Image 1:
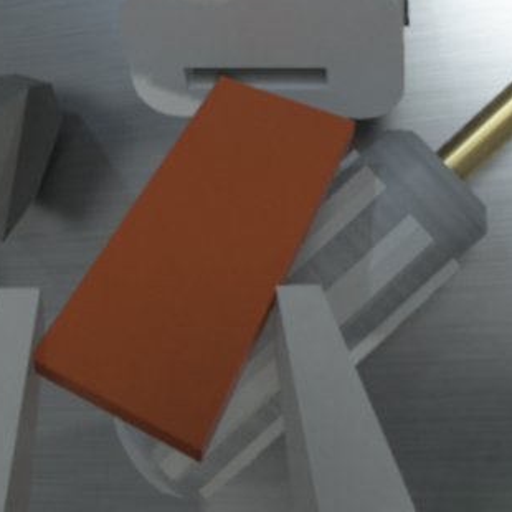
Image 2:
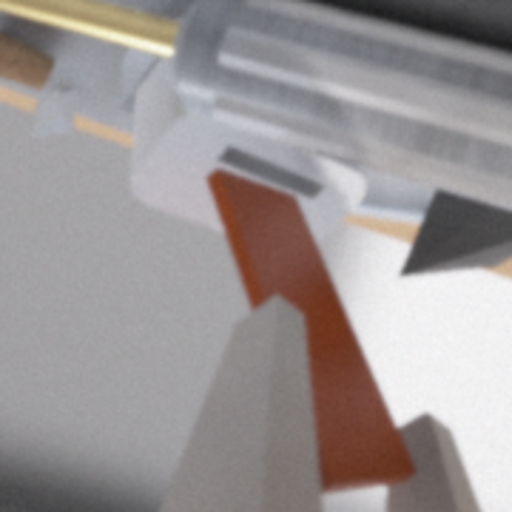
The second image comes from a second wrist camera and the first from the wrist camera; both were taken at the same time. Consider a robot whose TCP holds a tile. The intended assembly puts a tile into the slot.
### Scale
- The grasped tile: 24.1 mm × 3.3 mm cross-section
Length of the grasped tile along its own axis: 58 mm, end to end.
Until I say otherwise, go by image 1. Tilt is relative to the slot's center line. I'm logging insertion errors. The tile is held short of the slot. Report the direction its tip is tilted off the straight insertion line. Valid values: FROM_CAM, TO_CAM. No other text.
TO_CAM
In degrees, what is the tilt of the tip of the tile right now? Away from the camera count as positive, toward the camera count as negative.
-4°
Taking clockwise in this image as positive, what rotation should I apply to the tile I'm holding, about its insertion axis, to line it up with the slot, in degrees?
-10°
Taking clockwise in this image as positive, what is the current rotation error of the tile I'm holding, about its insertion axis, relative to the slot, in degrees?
+10°
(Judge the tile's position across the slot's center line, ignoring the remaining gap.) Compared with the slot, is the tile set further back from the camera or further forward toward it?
Further forward
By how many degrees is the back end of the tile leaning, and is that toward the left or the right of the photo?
15°, toward the left.
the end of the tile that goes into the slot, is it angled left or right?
right
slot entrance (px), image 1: (254, 78)
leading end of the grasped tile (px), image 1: (285, 103)
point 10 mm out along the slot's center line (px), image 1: (247, 116)
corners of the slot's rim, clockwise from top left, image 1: (183, 68), (326, 67), (328, 88), (187, 88)
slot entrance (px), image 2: (273, 173)
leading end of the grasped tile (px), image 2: (252, 186)
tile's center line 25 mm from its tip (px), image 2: (295, 294)
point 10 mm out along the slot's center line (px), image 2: (279, 208)
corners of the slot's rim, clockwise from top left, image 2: (229, 145), (326, 186), (313, 199), (216, 160)
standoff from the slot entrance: 6.6 mm
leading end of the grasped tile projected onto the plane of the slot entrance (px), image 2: (249, 163)
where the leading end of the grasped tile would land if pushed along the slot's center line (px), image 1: (289, 78)
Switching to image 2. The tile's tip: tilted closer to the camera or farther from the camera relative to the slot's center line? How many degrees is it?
10° closer
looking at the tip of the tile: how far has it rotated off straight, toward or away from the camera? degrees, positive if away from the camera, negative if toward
-10°
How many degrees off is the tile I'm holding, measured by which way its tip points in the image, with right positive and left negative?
-12°
